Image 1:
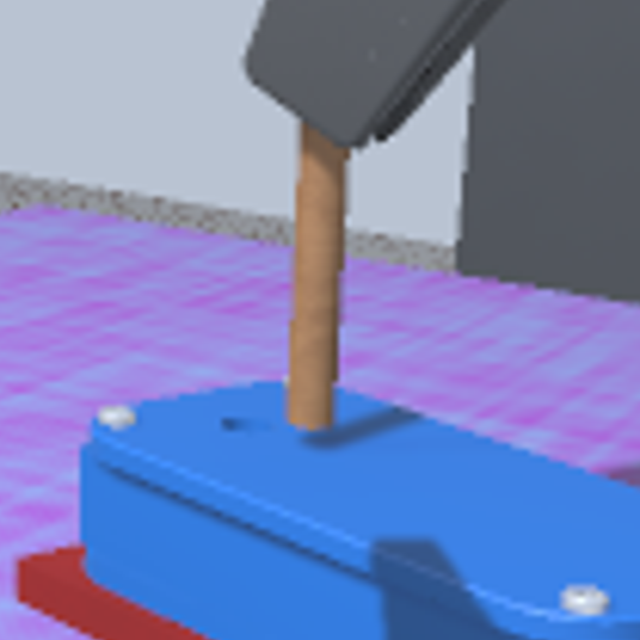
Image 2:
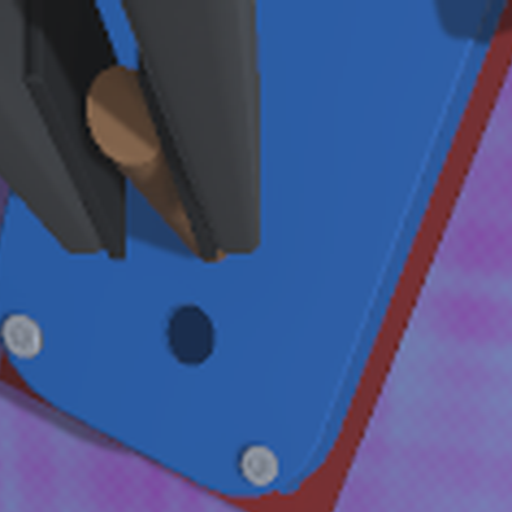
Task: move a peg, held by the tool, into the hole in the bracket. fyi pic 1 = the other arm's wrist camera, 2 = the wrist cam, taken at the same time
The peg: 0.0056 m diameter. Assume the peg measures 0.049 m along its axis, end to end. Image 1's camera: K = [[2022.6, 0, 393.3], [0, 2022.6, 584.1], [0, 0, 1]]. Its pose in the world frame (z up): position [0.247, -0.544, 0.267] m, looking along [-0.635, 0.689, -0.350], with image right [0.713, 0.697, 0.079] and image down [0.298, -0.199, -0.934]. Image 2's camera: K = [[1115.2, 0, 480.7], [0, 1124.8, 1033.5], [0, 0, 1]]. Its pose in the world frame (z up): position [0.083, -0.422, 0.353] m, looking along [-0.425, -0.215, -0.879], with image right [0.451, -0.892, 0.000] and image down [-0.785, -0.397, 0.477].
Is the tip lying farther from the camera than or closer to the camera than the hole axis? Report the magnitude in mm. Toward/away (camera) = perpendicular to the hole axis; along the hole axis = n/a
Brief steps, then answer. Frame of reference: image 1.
Image 1: tip at [310, 420], hole at [246, 424]
Image 2: tip at [209, 232], hole at [188, 334]
Let g be the gap along the axis, d the offset away from image 1's camera, and s the offset to the right in image 1
s ≈ 7.4 mm
In image 1 it looks 1.0 mm out along the axis: 0.96 g + 0.28 d = 1.0
In image 2 it looks -0.9 mm out along the axis: 0.23 g + 0.8 d + 0.55 s = -0.9
Solving: g = 3.1 mm, d = -7.1 mm
Answer: closer, 7.1 mm
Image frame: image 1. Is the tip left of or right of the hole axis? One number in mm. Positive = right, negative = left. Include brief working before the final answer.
Tip at [310, 420], hole at [246, 424]
Gap along the axis ≈ 3.1 mm
Pushed straight in, it lands at [308, 446]
Its miss has a component of 63.6 px right
Scale that way ≈ 8.56 px/mm
Offset = 63.6 / 8.56 = 7.4 mm
Answer: 7.4
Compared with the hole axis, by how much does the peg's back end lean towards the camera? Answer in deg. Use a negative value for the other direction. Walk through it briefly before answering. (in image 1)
If it were straight, the peg would be seen about 74° from end-on
It's seen about 69° from end-on
Its back end leans 74 - 69 = 5° closer to the camera, so its tip points farther from the camera
Answer: 5
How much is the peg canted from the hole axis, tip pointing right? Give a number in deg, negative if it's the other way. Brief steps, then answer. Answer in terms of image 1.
Tip at [310, 420]
30 mm back along its center line: [323, 162]
If it were straight, that would be at [328, 157]
The difference has a component of 4.9 px left
At about 9.17 px/mm, that's 4.9 / 9.17 = 0.5 mm
Its back end leans asin(0.5 / 30) = 1° that way, so its tip points right
Answer: 1
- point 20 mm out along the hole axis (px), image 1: [255, 257]
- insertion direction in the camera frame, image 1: [-0.08, 0.93, 0.35]
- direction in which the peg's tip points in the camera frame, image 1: [-0.06, 0.90, 0.44]
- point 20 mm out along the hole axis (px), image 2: [142, 320]
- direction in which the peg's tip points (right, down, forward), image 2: [-0.10, -0.46, 0.88]
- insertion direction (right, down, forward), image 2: [0.00, -0.48, 0.88]
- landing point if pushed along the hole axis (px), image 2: [215, 236]
